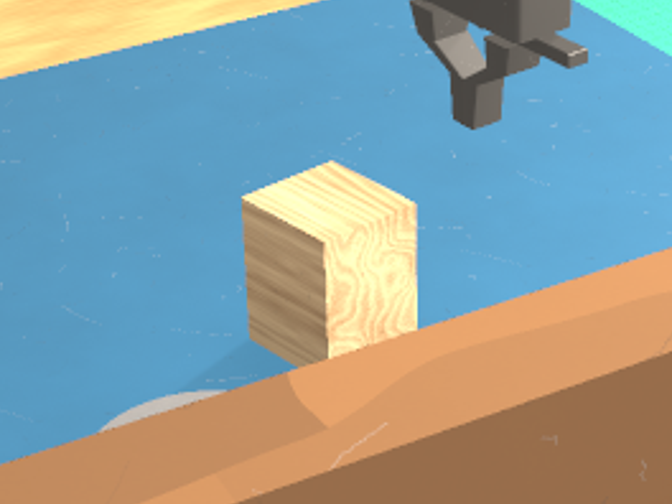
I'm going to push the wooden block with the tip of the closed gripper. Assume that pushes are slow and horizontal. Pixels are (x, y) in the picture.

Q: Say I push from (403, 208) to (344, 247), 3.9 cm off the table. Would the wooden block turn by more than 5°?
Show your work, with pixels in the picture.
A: In the picture, it goes mostly left.
The center of mass is at (330, 272). Projected to the push's height, it's at (330, 257).
The push's line passes through the center of mass.
Pushing left, through the center of mass, slides it with almost no turn.
Answer: No.
